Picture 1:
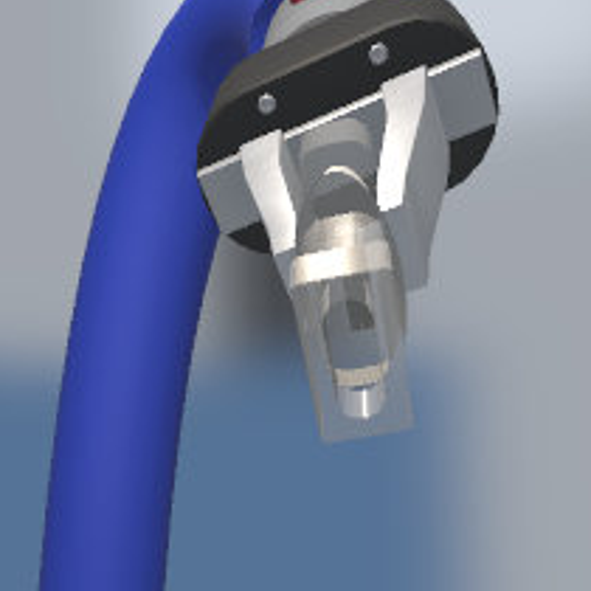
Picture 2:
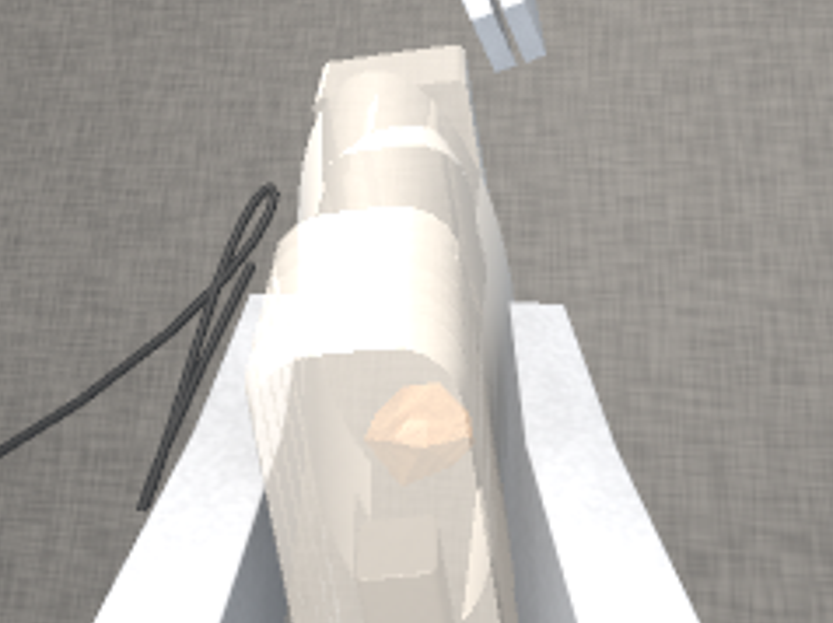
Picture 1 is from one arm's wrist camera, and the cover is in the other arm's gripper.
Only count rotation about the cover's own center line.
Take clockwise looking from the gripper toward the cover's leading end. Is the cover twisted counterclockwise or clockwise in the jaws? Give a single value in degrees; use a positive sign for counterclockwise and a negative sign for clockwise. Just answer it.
+10
